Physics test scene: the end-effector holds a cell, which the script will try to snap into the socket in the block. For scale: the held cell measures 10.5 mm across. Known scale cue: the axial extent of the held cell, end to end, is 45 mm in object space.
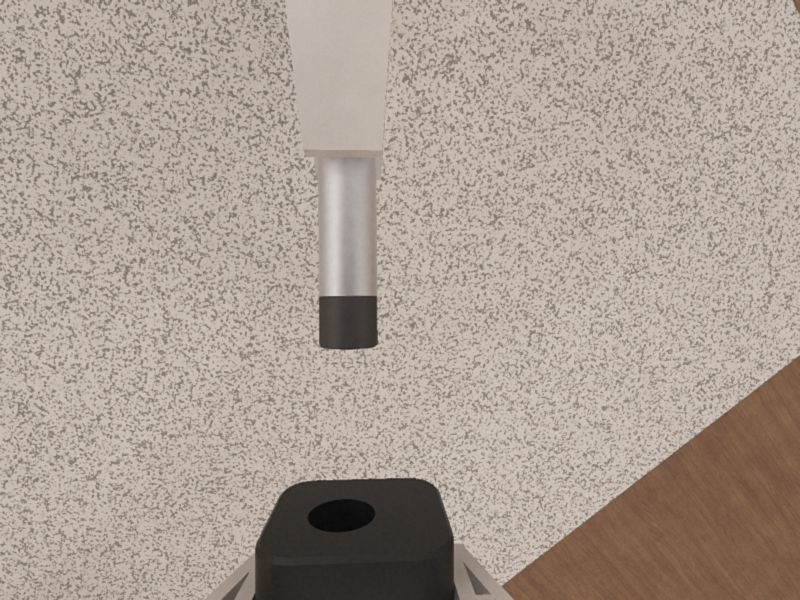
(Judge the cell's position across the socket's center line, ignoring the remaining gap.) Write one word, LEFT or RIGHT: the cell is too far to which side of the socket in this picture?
RIGHT
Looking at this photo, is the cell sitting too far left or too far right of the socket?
It's sitting too far right.
